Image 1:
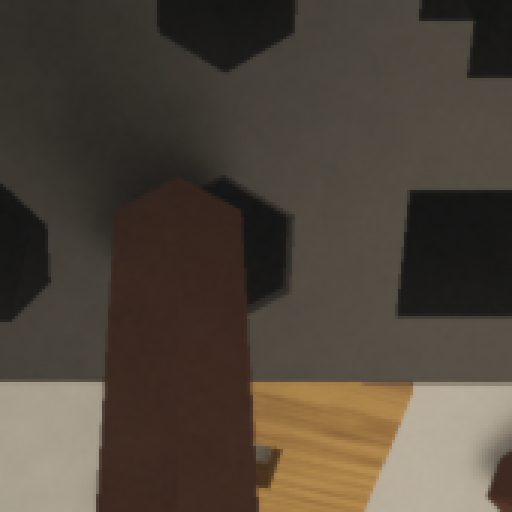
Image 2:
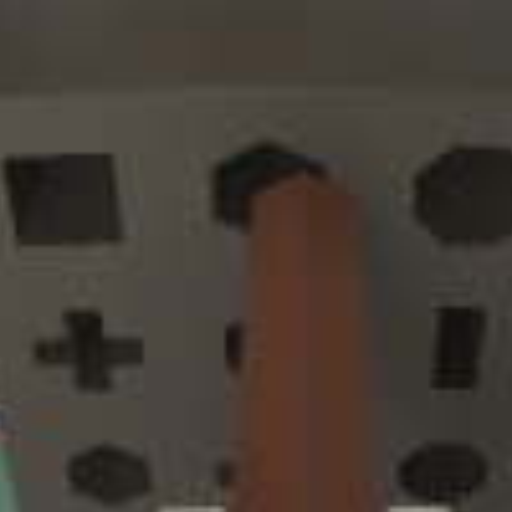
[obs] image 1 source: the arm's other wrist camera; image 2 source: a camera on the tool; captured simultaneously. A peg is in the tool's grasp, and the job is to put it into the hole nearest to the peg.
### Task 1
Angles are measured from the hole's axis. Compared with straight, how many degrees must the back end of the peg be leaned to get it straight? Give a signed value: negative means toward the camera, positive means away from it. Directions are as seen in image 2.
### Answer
+5.8°
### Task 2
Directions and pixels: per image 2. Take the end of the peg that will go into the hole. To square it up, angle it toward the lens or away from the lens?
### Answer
Toward the lens
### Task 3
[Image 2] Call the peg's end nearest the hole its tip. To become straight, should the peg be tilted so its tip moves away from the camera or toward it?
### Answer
It should be tilted so its tip moves toward the camera.
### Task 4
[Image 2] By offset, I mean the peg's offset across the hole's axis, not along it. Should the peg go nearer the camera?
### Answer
Yes
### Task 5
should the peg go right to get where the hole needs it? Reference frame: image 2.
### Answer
no
